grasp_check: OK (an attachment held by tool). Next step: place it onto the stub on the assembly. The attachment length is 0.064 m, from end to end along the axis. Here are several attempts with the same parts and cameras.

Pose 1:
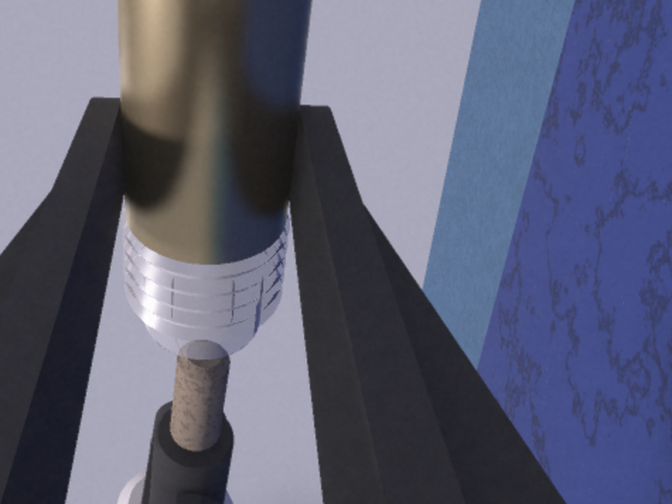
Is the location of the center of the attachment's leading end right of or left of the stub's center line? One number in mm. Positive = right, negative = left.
-1.3
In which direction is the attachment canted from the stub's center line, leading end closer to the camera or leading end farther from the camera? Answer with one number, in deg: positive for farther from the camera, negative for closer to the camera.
2
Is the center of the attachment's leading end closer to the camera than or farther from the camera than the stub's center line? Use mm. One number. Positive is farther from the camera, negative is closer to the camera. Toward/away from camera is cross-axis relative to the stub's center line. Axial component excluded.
-1.9
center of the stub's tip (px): [204, 353]
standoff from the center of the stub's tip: 11.6 mm

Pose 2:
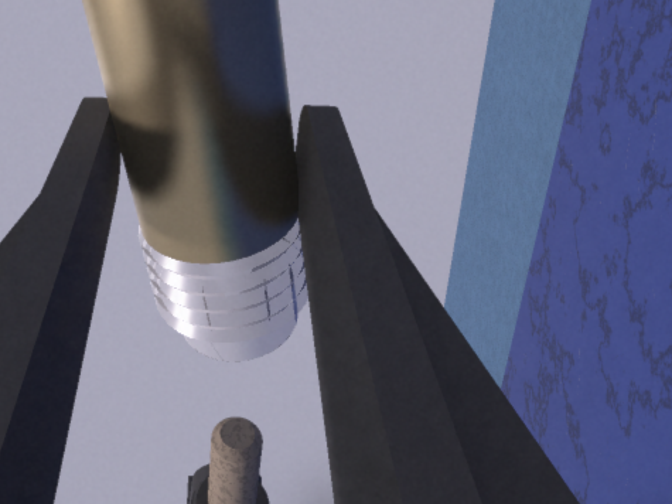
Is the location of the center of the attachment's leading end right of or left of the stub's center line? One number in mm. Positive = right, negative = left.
-1.4
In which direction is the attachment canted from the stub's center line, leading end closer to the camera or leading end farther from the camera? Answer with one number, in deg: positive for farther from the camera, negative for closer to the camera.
0
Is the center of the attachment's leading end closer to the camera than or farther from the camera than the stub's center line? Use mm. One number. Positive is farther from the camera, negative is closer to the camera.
1.8
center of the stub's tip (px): [237, 433]
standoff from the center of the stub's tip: 29.7 mm

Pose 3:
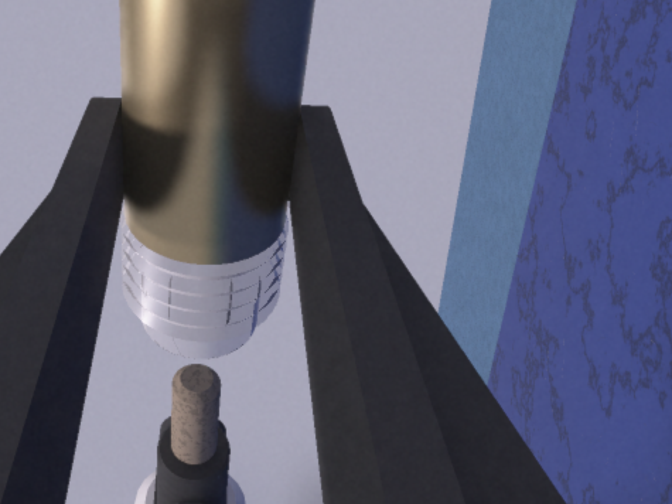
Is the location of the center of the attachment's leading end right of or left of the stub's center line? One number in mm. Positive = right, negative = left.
0.0
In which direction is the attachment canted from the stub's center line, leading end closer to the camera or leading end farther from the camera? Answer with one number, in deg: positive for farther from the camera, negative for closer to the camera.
0
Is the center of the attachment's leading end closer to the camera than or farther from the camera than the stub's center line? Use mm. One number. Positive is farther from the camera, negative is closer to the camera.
-6.5
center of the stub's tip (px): [196, 378]
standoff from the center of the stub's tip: 25.4 mm

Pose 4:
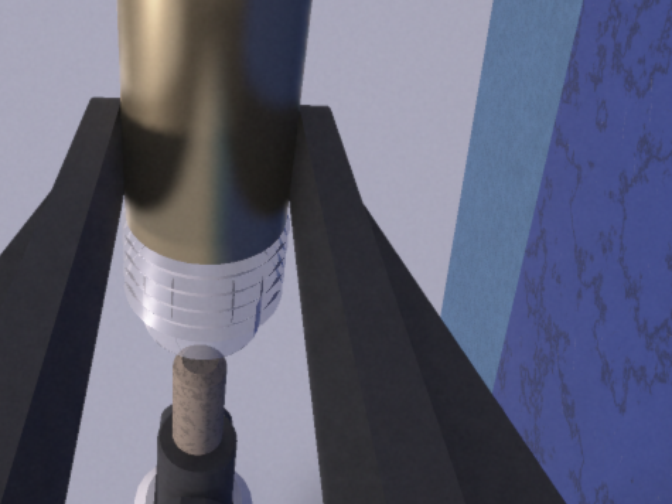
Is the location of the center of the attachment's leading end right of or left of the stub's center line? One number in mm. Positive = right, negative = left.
0.0
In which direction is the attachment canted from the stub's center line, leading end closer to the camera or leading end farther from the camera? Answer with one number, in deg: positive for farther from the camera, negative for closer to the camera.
0
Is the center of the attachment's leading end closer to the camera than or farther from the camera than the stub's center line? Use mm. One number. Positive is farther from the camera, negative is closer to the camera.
0.0
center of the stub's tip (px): [200, 359]
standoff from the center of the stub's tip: 11.7 mm
